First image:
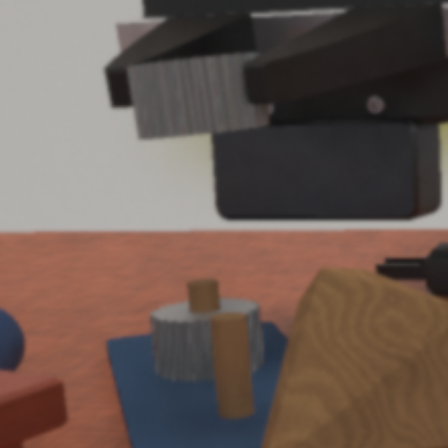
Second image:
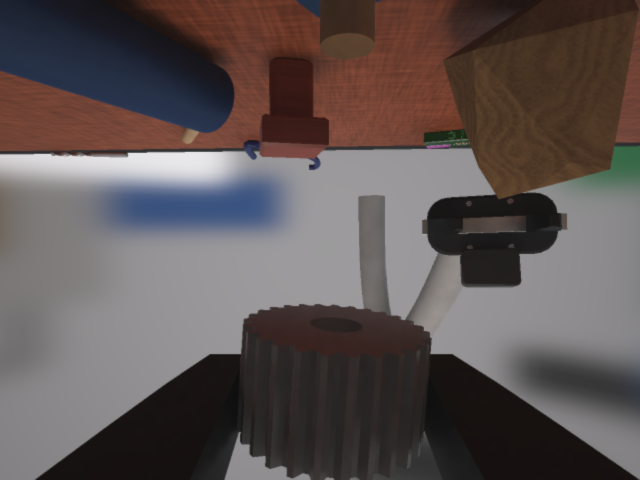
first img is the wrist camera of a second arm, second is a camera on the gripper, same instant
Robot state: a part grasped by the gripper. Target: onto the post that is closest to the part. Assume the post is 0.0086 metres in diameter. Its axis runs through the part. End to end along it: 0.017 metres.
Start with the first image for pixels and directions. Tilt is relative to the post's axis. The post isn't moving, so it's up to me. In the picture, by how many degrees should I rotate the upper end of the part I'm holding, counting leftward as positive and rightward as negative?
-3°
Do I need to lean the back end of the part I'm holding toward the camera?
Yes.
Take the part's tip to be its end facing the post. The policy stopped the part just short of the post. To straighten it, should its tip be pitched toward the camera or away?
Its tip should be pitched away from the camera.
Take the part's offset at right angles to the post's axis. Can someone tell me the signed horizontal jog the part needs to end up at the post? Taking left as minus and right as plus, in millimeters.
+2 mm
